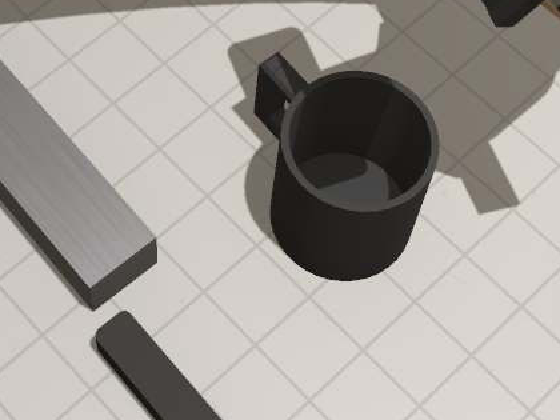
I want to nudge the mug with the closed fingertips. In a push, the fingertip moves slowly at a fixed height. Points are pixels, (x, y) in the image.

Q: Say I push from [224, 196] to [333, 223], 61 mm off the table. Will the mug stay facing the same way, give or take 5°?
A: No.
